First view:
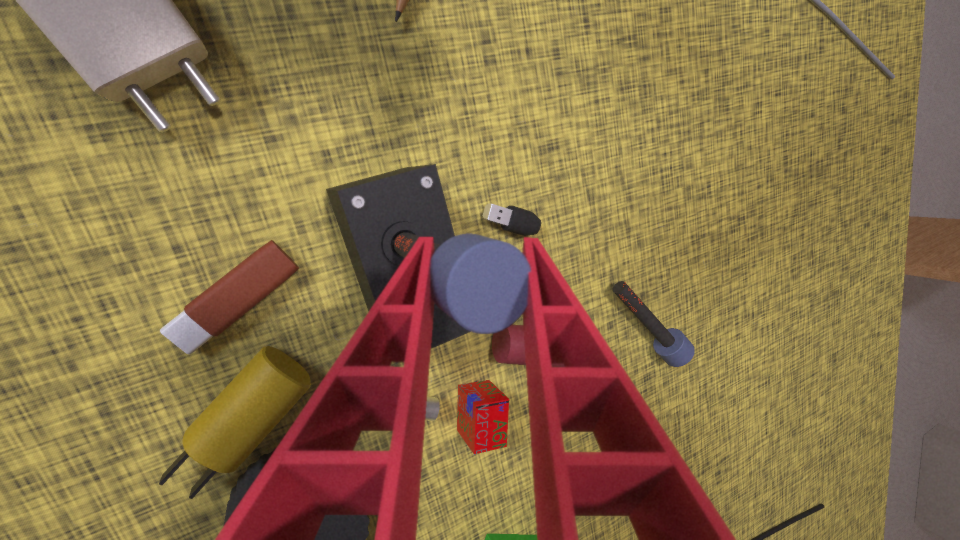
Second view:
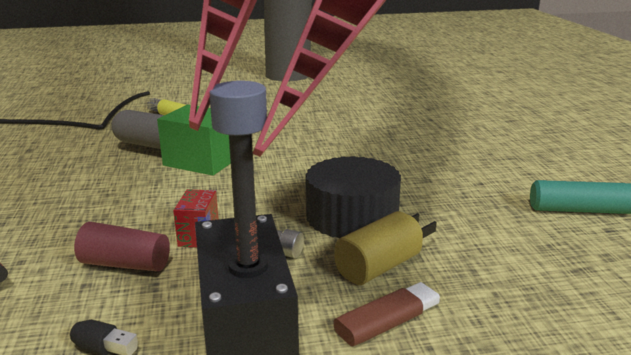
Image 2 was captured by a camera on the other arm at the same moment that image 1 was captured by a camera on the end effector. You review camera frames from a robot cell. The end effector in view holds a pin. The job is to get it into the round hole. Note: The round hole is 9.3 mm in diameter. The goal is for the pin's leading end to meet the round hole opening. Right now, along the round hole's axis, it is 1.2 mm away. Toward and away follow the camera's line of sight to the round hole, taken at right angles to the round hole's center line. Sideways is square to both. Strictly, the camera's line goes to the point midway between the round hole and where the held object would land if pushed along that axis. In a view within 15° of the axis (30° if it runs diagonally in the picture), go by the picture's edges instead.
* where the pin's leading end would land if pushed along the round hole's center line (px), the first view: [405, 243]
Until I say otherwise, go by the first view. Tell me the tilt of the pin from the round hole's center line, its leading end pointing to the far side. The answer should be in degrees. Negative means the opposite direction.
0
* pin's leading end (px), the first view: [405, 244]
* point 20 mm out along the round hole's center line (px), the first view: [420, 251]
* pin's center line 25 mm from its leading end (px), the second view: [244, 206]
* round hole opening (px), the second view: [247, 261]
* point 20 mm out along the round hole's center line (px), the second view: [245, 219]
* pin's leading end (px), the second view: [247, 259]
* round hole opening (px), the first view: [405, 244]
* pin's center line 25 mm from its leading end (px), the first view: [425, 254]
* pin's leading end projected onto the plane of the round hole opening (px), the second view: [247, 261]
